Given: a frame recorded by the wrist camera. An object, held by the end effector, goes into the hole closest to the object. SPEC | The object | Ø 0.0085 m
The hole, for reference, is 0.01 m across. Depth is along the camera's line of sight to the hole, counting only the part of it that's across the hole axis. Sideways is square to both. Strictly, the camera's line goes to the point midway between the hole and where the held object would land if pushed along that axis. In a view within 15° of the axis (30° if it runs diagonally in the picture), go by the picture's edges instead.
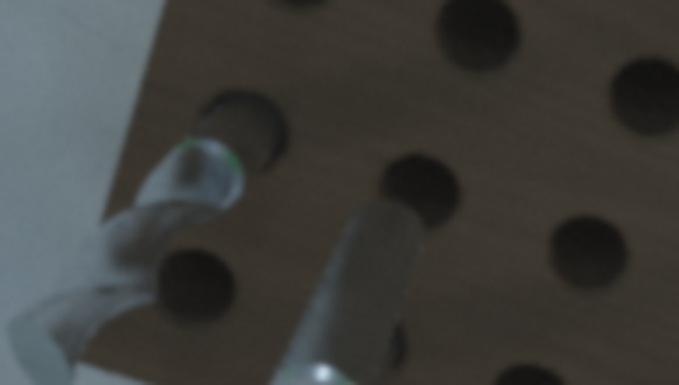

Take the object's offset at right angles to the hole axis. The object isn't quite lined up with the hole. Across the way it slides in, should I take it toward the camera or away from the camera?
away
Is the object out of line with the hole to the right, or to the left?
left
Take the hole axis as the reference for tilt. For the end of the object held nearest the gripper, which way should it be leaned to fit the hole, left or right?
left
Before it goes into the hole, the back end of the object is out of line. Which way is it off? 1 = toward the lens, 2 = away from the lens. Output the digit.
2
